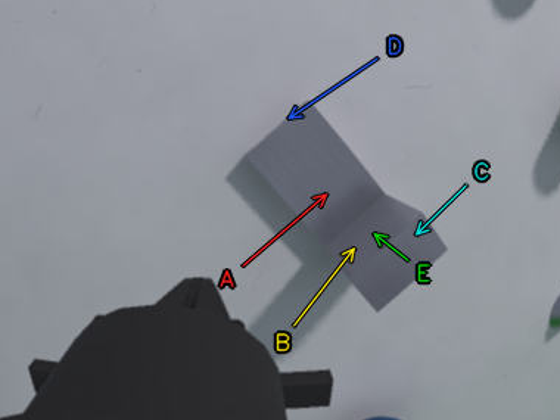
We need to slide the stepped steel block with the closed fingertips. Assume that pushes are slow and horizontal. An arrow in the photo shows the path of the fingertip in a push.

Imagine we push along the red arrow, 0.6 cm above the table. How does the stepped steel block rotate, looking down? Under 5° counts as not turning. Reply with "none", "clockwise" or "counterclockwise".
clockwise
